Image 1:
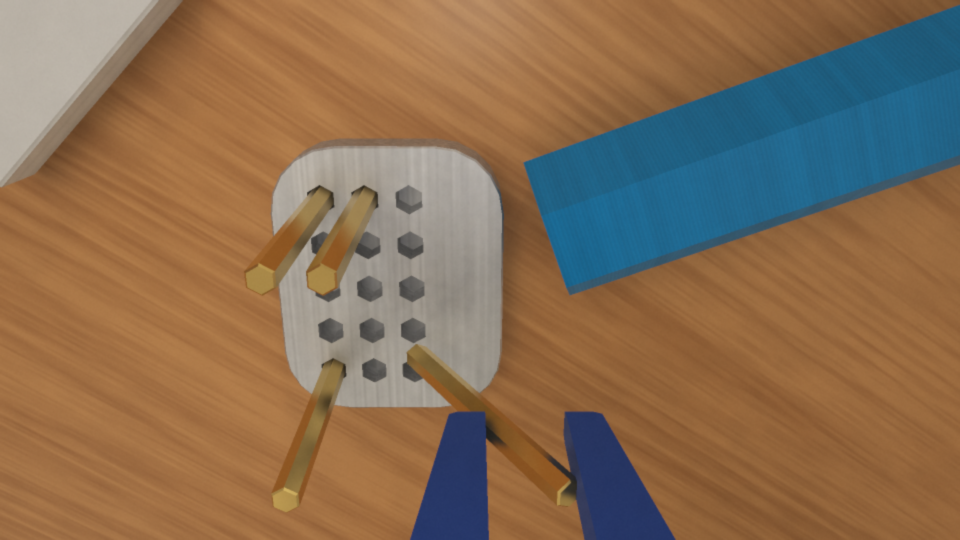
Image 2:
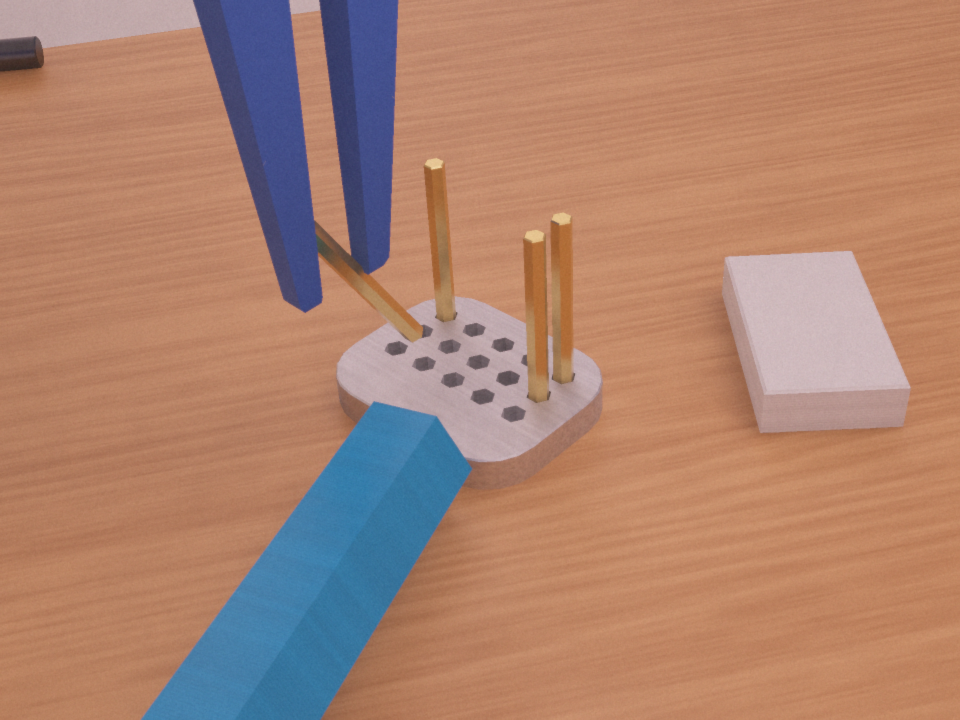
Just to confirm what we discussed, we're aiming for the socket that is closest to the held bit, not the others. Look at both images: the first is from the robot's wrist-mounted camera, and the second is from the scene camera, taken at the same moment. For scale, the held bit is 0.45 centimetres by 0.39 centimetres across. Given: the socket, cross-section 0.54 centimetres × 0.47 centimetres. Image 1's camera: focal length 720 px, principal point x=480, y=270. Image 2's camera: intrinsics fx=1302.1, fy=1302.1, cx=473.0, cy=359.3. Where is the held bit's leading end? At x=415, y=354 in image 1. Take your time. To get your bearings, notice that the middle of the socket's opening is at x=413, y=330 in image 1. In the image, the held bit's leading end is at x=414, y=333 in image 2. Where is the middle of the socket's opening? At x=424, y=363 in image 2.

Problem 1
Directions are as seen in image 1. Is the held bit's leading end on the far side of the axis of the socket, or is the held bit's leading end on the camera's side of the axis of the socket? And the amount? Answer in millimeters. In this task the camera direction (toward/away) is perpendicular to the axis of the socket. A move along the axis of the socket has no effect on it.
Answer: far side, 0.5 mm
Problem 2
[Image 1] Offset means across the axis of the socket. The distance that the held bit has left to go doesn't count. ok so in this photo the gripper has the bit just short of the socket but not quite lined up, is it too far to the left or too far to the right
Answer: too far to the right
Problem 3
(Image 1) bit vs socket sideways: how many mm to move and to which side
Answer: 1.2 mm, left
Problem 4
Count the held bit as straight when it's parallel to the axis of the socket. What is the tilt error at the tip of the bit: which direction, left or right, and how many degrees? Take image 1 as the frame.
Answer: Left, 31°
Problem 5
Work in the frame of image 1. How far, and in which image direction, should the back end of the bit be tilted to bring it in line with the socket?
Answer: 31° to the left
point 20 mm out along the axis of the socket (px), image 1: x=403, y=383
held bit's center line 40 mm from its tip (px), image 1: x=550, y=476
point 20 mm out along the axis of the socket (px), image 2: x=416, y=287
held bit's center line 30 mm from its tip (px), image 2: x=343, y=264
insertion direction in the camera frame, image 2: [0.05, 0.79, 0.62]
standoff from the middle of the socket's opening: 8.4 mm
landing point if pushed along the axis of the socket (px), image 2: x=418, y=365
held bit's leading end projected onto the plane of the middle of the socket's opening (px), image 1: x=419, y=333
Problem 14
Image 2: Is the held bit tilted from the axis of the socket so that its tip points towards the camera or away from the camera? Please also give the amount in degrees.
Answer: away, 21 degrees
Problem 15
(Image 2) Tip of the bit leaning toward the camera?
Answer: No
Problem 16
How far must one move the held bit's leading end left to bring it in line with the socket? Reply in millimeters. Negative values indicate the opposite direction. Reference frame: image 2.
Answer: -1.3
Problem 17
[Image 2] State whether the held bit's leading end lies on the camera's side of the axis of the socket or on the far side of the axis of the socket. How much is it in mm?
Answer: camera's side, 0.2 mm
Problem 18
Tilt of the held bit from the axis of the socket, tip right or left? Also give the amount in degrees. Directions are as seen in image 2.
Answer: right, 24 degrees
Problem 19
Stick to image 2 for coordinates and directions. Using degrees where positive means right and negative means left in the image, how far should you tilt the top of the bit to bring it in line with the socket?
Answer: 24°
